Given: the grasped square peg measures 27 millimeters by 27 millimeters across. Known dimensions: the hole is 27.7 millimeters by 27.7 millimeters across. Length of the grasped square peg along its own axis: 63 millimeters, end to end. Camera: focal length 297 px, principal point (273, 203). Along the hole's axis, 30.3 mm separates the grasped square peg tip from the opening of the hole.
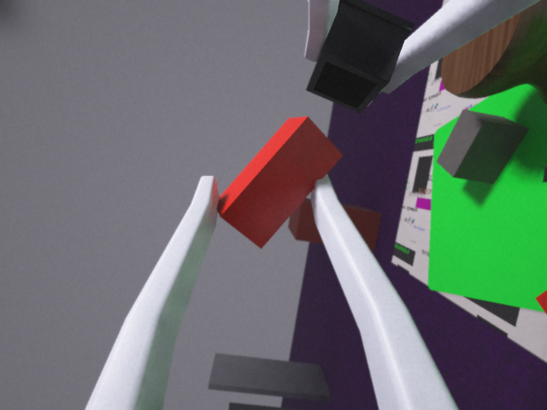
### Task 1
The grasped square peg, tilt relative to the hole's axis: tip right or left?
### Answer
Right
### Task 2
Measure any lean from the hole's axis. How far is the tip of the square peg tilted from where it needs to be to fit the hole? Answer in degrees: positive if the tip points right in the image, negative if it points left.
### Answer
+20°
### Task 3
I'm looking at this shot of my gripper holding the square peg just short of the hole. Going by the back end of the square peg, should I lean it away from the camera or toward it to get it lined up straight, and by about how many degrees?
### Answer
Toward the camera, 6°
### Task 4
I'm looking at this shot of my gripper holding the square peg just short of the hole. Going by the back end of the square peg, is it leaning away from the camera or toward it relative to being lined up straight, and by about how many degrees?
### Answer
Away from the camera, 6°
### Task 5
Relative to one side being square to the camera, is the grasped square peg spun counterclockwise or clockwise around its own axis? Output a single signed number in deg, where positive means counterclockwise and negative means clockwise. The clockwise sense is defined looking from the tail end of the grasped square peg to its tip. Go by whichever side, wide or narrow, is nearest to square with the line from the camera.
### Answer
-19
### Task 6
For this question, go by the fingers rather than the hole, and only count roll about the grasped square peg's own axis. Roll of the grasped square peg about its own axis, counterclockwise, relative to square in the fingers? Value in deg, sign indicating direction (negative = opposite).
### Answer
-21
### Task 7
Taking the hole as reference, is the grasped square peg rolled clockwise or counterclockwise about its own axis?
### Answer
Clockwise
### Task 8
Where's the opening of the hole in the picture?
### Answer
(342, 87)
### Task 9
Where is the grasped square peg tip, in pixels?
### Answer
(314, 135)
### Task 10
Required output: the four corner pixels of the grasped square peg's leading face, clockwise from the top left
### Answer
(288, 118), (308, 116), (343, 155), (319, 151)
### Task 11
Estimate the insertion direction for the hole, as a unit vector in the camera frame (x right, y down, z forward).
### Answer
[0.37, -0.92, 0.15]
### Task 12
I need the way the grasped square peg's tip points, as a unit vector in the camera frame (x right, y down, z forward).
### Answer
[0.66, -0.75, 0.02]
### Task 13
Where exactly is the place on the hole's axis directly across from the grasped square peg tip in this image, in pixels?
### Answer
(323, 137)
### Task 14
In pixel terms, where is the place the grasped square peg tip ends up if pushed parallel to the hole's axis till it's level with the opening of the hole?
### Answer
(334, 86)
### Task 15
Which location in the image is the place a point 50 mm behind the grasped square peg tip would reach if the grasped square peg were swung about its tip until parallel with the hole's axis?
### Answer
(279, 223)
